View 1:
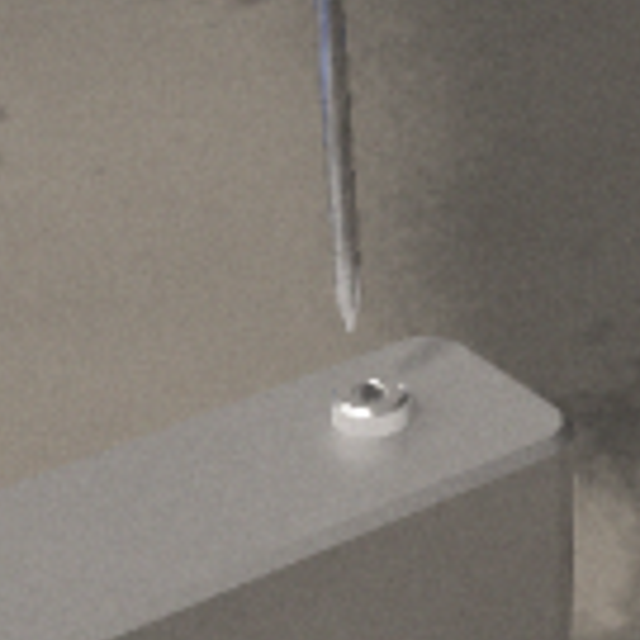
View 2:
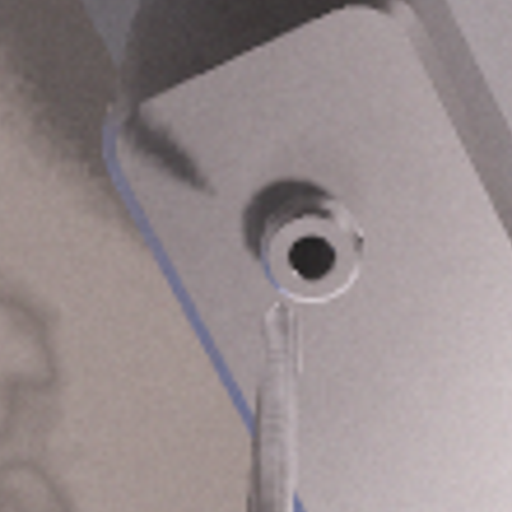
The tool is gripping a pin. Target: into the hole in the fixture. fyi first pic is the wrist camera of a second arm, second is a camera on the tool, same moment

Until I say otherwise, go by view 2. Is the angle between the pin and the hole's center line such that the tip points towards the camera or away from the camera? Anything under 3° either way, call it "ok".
ok
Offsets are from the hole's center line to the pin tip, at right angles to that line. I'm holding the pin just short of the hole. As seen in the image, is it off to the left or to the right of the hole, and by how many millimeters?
To the left, 2 mm
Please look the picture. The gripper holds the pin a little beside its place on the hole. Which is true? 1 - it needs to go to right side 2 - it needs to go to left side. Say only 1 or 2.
1
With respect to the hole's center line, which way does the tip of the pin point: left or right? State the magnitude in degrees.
right, 1°
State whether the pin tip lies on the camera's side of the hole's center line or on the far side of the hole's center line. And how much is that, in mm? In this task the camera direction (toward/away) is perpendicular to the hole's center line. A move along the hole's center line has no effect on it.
far side, 1 mm
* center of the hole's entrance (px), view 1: (369, 391)
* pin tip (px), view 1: (349, 331)
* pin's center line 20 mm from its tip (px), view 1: (332, 59)
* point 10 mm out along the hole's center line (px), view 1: (365, 264)
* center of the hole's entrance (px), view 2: (311, 257)
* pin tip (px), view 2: (282, 303)
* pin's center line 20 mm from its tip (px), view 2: (271, 485)
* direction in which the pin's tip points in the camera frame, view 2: [0.10, -0.30, 0.95]
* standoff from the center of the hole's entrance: 4 mm
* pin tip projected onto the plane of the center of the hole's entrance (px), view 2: (283, 275)
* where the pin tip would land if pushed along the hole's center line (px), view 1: (351, 382)
